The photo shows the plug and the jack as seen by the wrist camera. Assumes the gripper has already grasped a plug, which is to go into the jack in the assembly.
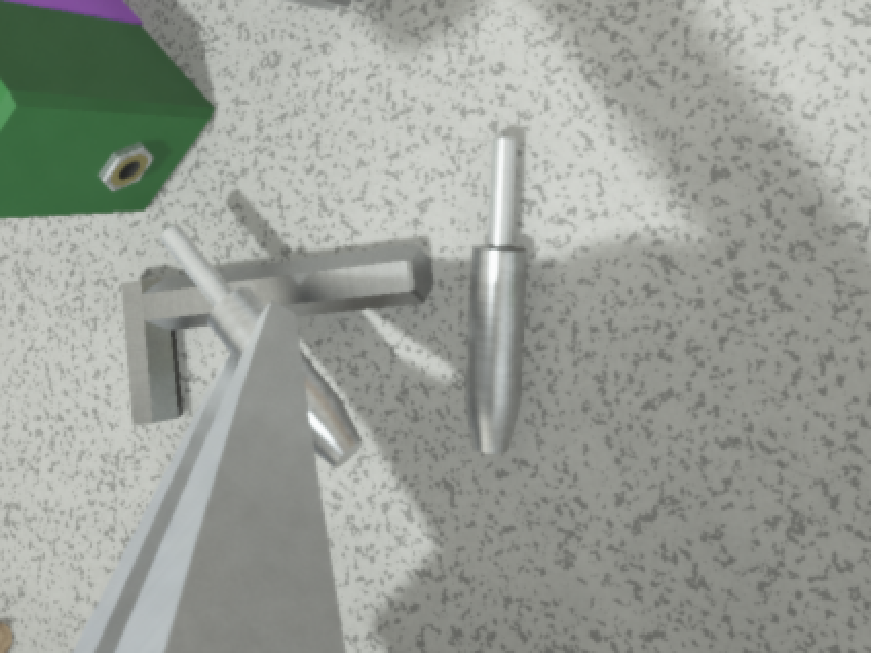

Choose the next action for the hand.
Move the plug 1.3 mm to the right and 2.3 mm away from the viewer. Then push it straight in.
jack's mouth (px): [129, 170]
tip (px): [168, 230]
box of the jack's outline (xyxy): [118, 160, 140, 179]
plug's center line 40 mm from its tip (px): [311, 409]
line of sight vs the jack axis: 60 degrees
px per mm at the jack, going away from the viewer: 2.8
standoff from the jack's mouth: 15.6 mm
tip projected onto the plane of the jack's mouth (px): [119, 169]
